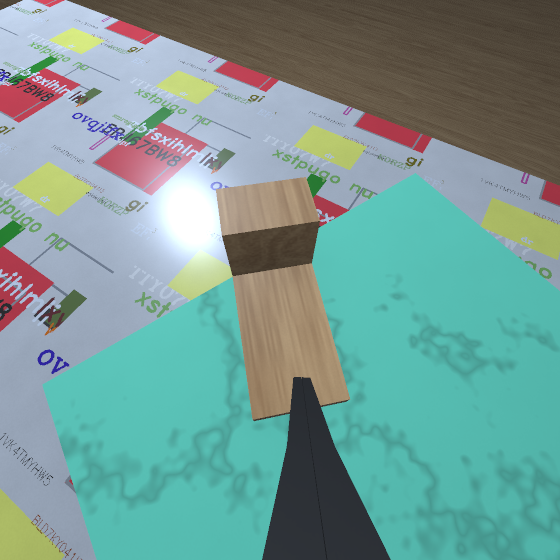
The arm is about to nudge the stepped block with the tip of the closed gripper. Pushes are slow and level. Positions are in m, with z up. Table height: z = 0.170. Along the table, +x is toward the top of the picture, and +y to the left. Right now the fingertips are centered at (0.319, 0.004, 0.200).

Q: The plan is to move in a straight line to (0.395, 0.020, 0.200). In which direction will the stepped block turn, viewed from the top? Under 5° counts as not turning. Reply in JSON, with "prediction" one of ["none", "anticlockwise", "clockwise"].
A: {"prediction": "none"}

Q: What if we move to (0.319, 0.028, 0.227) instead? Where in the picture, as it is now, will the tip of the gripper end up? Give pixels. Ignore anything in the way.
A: (239, 367)

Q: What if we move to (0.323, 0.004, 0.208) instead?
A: (302, 368)

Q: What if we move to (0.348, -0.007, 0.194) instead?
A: (321, 322)

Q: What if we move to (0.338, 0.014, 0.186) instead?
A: (279, 346)
